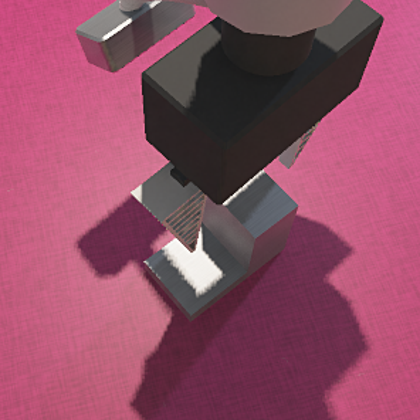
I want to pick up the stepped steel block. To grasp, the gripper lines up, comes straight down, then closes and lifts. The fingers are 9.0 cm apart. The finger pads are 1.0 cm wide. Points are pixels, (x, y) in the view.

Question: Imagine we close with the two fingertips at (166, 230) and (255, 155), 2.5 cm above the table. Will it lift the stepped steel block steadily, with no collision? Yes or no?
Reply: No
